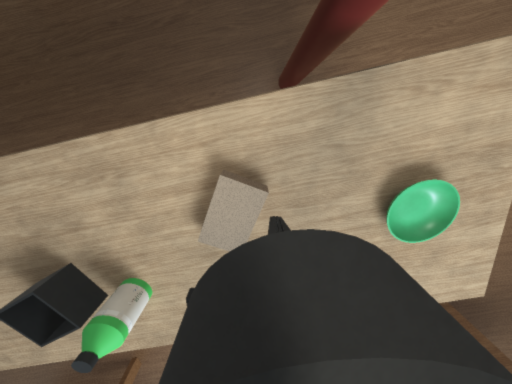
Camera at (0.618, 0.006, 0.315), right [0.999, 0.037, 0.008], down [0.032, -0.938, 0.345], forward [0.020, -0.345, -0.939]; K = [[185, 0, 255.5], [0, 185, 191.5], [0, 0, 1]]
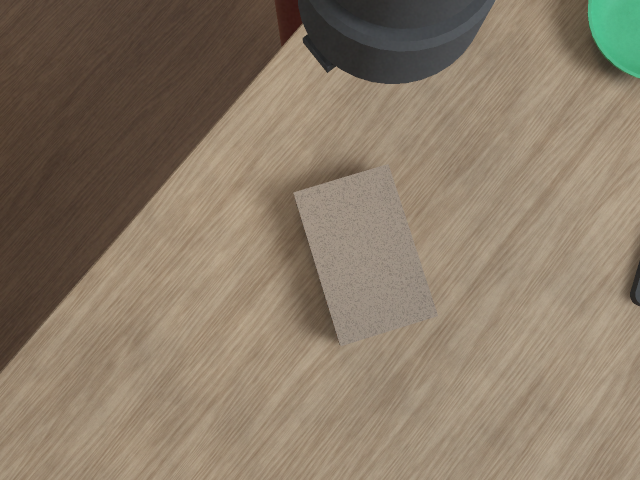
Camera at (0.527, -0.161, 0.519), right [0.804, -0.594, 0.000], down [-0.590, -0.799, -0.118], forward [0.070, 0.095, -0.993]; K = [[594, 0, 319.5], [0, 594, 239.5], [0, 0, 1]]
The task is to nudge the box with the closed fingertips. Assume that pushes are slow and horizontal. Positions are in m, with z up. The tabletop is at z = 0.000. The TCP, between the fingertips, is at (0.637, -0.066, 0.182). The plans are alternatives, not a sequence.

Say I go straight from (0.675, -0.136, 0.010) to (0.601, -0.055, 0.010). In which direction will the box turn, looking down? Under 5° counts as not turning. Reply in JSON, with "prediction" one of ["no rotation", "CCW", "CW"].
{"prediction": "CCW"}

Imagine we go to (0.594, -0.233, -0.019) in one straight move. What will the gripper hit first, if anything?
The box

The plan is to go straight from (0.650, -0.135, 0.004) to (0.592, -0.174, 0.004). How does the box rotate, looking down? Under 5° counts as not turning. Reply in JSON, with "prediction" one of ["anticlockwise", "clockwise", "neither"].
{"prediction": "clockwise"}

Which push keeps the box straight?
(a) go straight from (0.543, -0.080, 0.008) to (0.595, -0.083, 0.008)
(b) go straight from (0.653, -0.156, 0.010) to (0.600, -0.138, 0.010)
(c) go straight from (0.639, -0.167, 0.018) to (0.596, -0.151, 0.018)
(c)

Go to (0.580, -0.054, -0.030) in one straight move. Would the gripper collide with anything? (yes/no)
yes

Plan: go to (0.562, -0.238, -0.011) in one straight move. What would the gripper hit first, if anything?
The box

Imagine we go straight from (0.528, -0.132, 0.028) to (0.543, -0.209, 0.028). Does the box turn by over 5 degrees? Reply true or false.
true

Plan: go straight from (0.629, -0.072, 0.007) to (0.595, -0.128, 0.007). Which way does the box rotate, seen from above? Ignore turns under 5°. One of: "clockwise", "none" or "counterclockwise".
none

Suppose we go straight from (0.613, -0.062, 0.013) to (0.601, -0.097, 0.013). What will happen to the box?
It slides along with almost no turn.

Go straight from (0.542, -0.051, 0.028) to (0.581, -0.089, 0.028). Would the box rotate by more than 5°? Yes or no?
Yes

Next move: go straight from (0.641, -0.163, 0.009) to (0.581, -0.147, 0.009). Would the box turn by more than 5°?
No
